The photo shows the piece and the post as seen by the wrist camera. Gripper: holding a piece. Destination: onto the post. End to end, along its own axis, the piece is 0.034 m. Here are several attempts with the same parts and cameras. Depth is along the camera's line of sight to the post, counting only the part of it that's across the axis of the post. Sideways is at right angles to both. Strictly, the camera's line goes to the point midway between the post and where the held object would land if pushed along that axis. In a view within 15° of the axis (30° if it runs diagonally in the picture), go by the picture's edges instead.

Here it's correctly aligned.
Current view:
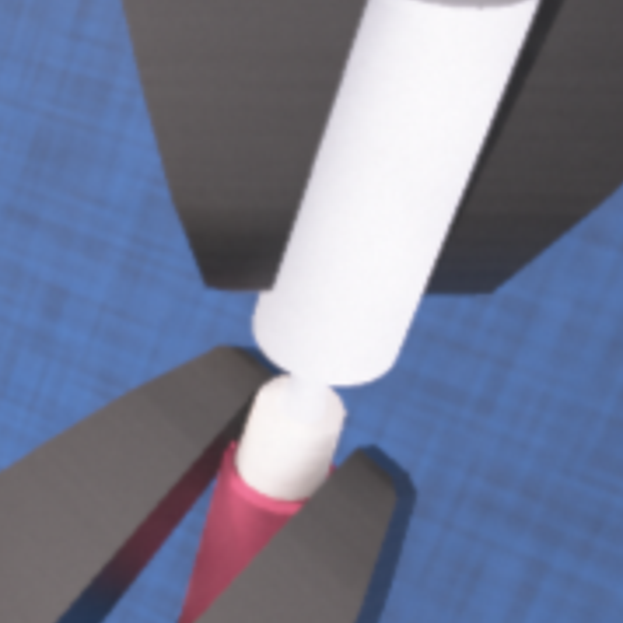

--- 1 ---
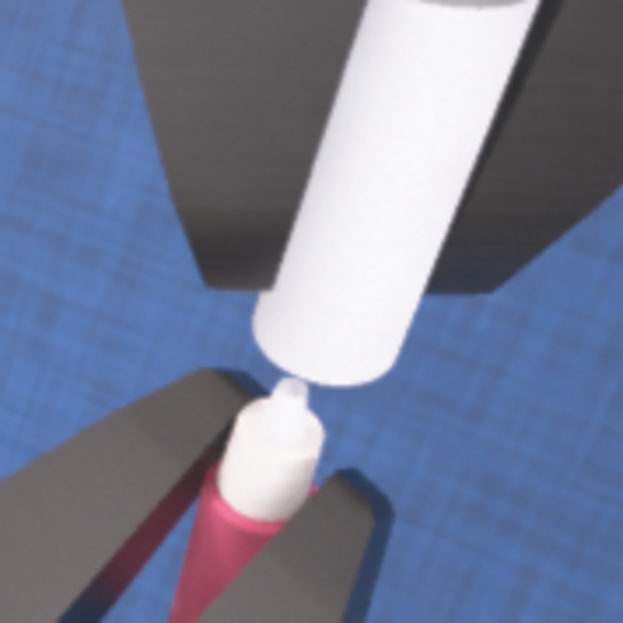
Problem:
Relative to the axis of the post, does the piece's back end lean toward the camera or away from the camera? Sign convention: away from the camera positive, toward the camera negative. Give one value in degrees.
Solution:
0.0
